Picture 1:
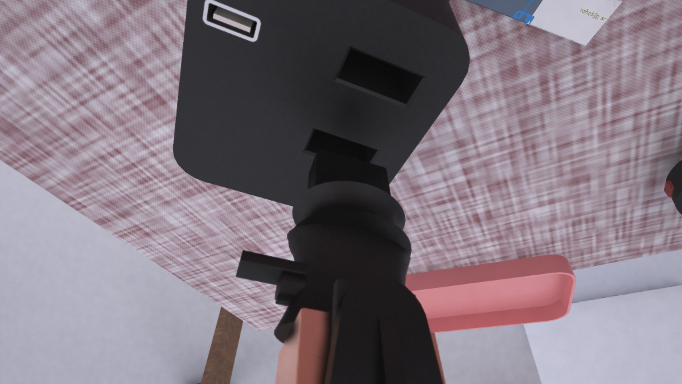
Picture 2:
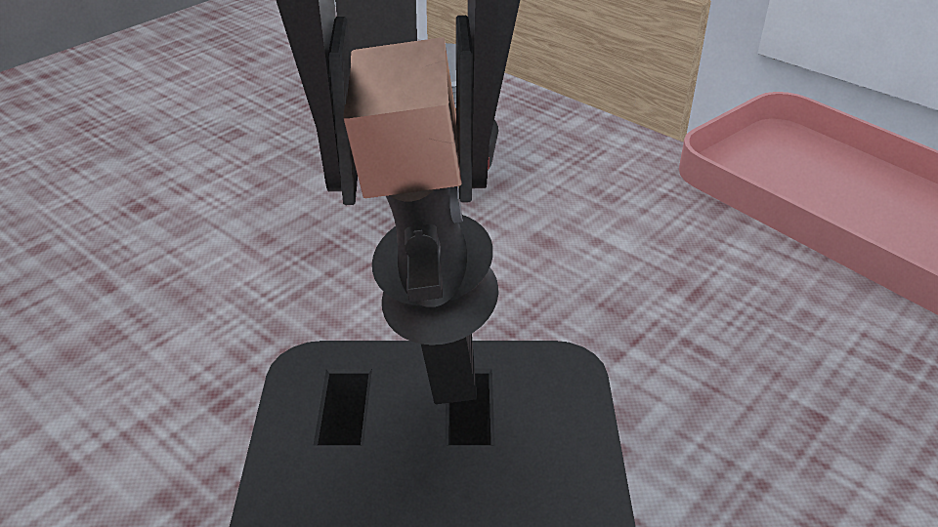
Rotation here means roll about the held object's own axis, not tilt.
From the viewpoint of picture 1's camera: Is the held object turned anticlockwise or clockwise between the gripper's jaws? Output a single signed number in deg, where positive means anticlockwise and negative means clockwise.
0
